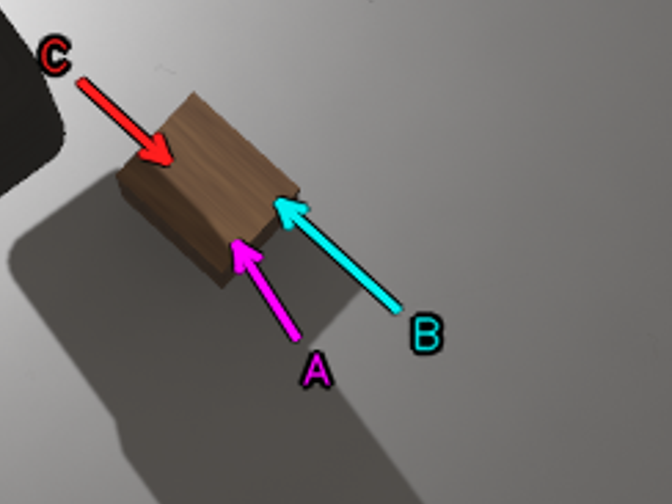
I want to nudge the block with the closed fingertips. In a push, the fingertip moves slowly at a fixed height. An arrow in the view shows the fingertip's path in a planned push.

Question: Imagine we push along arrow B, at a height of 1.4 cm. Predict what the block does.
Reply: It slides, and turns counterclockwise by about 20° (seen from above).
